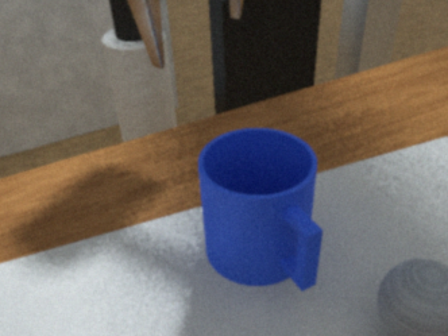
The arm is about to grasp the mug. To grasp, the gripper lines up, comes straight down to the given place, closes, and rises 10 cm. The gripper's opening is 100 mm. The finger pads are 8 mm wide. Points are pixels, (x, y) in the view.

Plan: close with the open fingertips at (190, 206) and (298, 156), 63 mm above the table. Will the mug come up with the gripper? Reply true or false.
true
